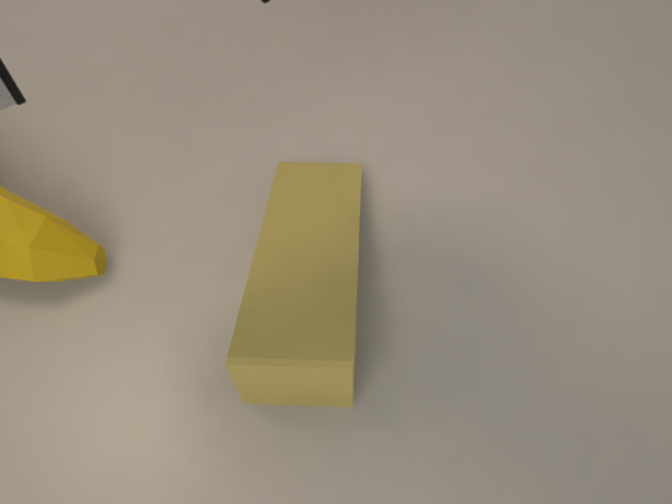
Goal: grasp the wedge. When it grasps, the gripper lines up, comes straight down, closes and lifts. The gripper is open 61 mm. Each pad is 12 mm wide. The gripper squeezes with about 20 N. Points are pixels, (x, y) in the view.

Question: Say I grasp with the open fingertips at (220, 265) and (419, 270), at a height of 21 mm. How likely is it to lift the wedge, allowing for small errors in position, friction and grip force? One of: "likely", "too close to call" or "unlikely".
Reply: too close to call
